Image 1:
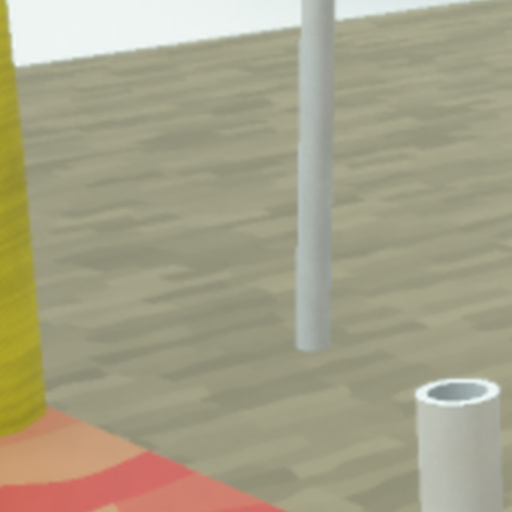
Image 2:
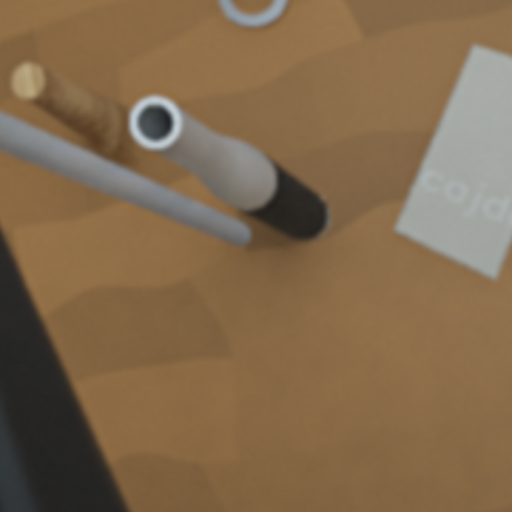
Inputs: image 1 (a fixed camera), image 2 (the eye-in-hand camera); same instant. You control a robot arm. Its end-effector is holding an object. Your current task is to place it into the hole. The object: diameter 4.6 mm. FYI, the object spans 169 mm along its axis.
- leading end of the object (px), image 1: [312, 346]
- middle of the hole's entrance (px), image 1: [457, 391]
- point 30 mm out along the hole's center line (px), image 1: [448, 172]
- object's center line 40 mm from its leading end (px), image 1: [317, 64]
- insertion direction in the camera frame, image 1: [0.00, 0.98, 0.22]
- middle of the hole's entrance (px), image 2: [155, 122]
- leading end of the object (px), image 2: [238, 233]
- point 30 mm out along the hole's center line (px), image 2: [101, 89]
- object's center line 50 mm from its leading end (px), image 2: [128, 186]
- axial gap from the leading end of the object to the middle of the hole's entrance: 2 mm
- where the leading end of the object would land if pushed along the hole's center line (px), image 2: [240, 234]
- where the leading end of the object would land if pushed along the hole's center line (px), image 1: [313, 357]
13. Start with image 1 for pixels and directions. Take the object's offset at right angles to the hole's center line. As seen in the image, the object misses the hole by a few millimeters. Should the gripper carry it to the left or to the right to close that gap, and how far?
To the right, 19 mm
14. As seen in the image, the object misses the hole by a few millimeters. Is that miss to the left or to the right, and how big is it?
To the left, 19 mm
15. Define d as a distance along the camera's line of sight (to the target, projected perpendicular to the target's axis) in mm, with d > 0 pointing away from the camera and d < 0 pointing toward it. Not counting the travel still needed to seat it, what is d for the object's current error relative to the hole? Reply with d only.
20
